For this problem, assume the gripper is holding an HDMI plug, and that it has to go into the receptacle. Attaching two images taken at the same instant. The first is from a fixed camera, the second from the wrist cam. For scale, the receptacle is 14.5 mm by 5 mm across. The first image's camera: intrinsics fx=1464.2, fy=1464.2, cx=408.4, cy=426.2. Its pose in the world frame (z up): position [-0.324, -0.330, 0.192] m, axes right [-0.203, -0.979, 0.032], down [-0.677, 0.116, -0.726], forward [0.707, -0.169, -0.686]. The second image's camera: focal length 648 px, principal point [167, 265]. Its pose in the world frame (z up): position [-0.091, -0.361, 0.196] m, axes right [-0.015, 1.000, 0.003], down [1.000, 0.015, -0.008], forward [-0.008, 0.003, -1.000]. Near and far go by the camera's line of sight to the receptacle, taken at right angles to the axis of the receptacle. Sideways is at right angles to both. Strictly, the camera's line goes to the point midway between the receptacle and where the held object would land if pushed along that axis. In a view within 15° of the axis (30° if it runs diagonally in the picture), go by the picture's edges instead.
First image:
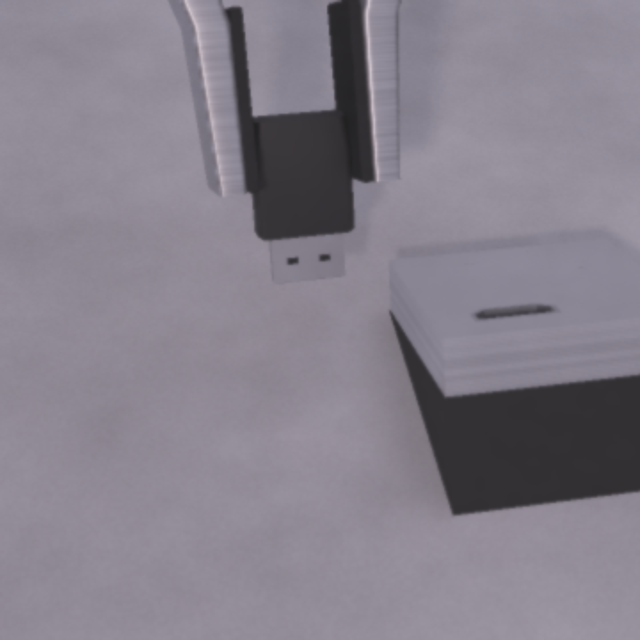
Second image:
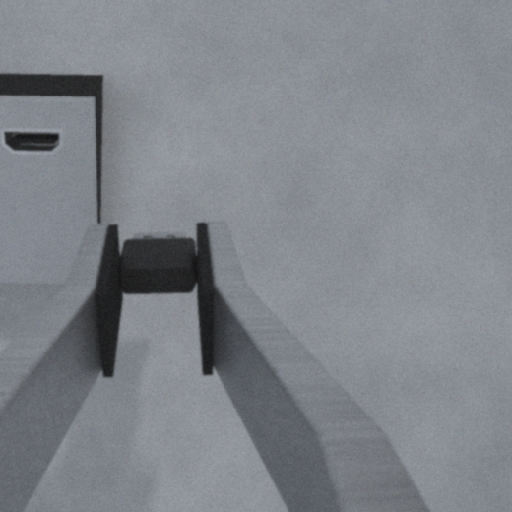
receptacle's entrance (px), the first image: [514, 311]
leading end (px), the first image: [308, 277]
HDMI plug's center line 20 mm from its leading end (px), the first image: [301, 175]
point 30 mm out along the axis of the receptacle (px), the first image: [511, 148]
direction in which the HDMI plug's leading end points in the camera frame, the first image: [0.04, 0.92, 0.40]
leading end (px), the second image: [160, 240]
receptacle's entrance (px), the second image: [32, 141]
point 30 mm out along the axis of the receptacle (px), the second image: [5, 164]
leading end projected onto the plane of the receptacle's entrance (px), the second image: [160, 237]
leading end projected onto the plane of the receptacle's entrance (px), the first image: [308, 289]
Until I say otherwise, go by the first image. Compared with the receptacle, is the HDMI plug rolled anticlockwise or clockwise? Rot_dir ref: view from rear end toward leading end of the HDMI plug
anticlockwise
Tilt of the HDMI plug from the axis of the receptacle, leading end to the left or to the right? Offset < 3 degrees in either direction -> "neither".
neither
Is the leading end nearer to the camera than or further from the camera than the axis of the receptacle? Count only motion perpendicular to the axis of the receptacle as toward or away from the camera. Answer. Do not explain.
further
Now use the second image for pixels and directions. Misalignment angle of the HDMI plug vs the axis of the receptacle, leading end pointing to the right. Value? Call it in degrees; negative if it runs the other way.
1
